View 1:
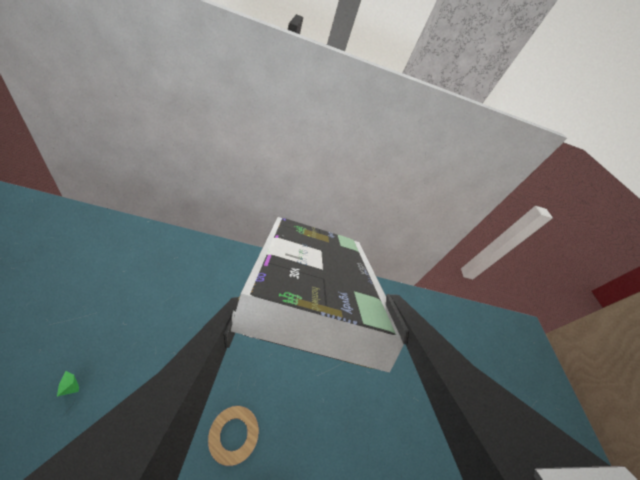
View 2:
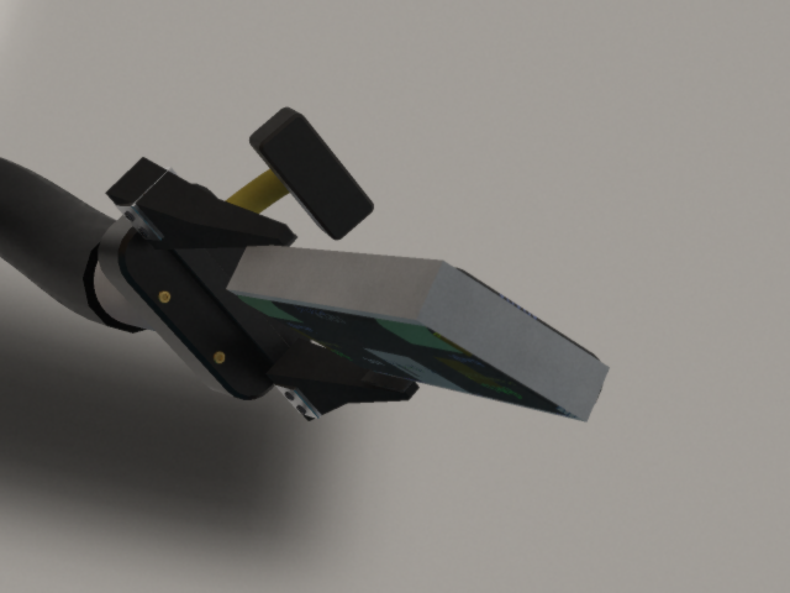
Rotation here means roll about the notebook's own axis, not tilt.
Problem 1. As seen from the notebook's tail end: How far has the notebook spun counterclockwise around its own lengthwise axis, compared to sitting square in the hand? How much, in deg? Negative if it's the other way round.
-18.8
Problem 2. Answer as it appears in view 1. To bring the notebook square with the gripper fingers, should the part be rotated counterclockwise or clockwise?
counterclockwise
